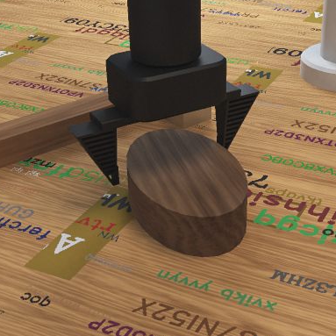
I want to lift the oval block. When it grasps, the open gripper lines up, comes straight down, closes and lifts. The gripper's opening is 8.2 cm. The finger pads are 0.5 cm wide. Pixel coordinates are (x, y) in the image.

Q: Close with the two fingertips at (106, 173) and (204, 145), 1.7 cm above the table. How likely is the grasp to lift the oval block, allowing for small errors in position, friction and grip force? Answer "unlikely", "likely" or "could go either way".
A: could go either way
